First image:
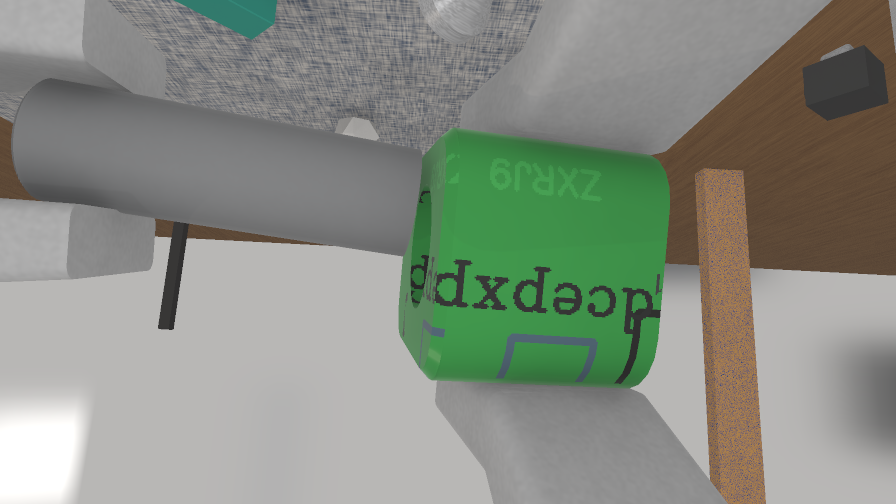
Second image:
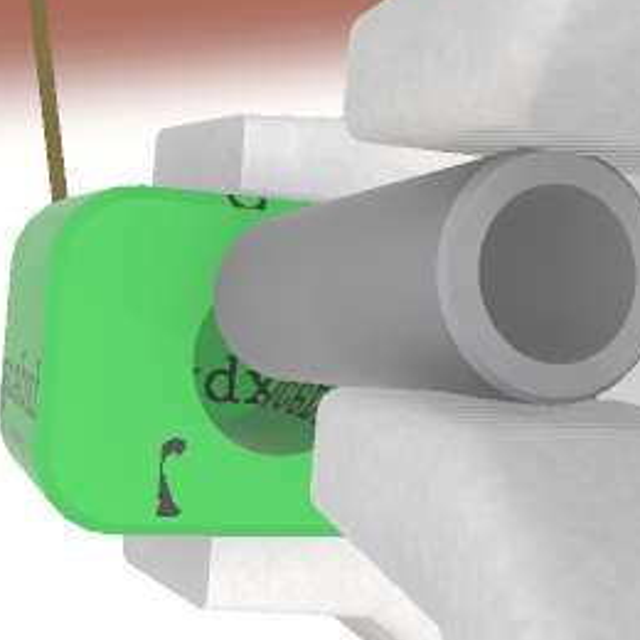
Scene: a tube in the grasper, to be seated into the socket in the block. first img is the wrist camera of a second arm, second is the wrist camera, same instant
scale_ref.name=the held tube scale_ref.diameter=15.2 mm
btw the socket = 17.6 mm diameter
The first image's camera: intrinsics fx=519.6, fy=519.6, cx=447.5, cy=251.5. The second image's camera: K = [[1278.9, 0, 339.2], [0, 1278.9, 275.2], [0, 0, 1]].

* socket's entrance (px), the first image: [420, 246]
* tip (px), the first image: [410, 203]
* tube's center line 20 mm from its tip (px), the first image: [264, 177]
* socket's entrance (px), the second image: [285, 361]
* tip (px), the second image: [294, 297]
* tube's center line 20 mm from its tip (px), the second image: [381, 289]
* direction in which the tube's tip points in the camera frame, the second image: [-0.37, 0.05, 0.93]
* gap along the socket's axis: 1.8 mm
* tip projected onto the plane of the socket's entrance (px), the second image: [287, 296]
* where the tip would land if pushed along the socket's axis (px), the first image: [423, 204]

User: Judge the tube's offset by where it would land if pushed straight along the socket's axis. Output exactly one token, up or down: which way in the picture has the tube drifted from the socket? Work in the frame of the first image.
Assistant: up

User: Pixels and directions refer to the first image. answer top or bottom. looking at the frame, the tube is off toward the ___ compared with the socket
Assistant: top

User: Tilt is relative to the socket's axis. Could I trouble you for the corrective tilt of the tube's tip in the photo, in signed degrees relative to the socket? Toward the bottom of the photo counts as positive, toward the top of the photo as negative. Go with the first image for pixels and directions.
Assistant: -4°
